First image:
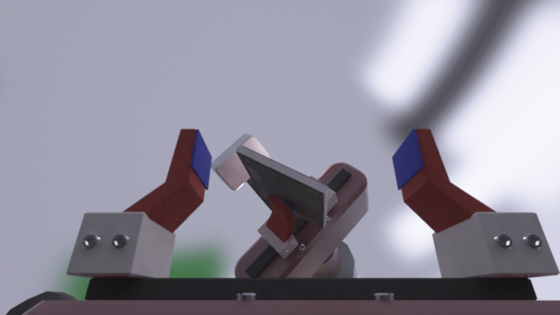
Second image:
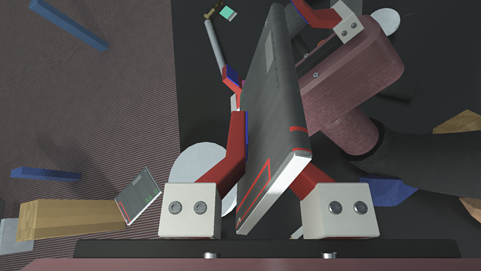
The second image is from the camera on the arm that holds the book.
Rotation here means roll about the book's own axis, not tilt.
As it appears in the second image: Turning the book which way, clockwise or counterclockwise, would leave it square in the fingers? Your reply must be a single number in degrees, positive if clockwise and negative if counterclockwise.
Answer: -15
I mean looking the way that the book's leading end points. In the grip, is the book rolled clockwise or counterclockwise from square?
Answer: clockwise
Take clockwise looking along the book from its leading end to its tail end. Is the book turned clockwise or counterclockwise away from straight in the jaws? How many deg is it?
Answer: counterclockwise, 15°
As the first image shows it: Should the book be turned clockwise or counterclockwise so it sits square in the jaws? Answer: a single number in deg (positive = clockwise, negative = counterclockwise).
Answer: +15
